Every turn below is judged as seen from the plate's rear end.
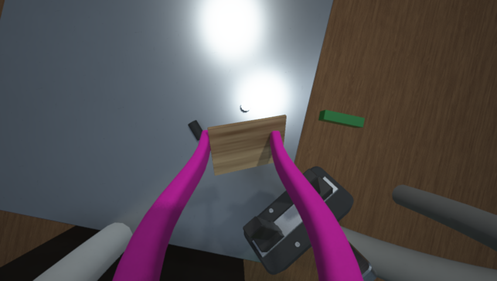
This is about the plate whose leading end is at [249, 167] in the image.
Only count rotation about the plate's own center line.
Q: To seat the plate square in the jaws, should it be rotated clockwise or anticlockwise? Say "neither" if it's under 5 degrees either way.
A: clockwise

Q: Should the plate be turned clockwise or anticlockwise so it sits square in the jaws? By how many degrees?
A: 16 degrees clockwise
